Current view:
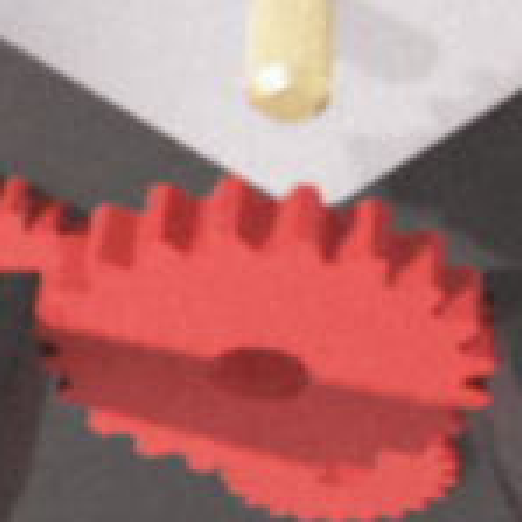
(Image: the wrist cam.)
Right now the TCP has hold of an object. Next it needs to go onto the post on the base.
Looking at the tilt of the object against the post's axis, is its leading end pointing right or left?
right
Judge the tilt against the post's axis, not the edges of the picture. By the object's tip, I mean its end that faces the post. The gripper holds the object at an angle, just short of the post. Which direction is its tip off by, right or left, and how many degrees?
Right, 3 degrees
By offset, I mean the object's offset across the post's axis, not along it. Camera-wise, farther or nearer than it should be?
Farther
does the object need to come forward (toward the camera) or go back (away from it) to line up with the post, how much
forward, 3.1 mm
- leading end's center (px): [265, 321]
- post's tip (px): [288, 105]
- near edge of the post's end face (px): [289, 86]
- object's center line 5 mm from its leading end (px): [262, 355]
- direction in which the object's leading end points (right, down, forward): [0.08, -0.83, 0.56]
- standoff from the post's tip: 32.6 mm
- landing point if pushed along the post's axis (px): [273, 120]
